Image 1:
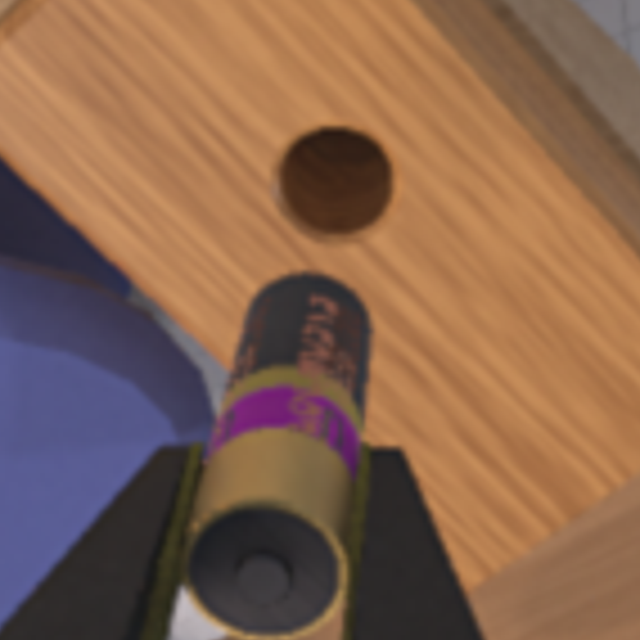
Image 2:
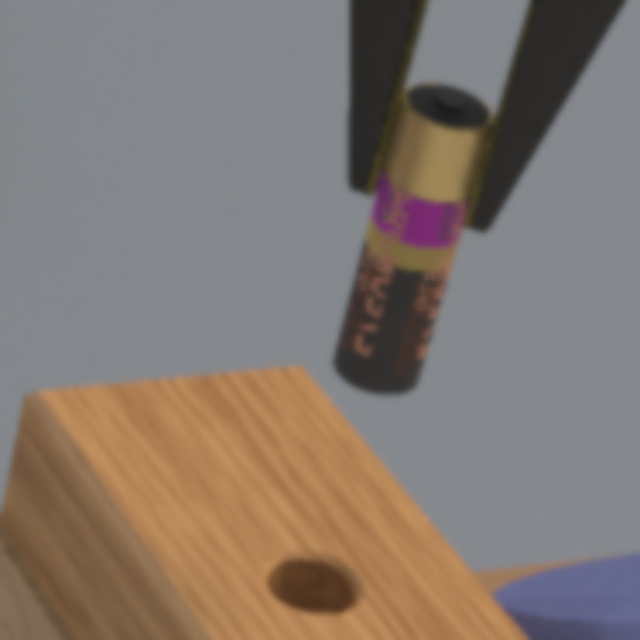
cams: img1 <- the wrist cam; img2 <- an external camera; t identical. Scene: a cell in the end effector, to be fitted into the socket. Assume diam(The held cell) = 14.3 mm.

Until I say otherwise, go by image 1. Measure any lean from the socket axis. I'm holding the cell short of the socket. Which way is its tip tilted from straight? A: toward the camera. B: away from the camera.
B

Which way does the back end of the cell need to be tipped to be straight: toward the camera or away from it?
The back end needs to be tipped away from the camera.
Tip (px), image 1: (308, 330)
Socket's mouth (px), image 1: (336, 184)
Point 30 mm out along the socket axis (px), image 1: (320, 279)
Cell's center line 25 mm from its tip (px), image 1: (289, 435)
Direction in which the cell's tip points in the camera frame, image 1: [0.01, -0.47, 0.88]
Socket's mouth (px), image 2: (313, 582)
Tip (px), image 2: (375, 371)
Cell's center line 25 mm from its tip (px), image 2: (411, 242)
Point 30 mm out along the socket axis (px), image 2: (354, 439)
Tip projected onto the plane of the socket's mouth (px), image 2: (315, 583)
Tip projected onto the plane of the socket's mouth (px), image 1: (333, 182)
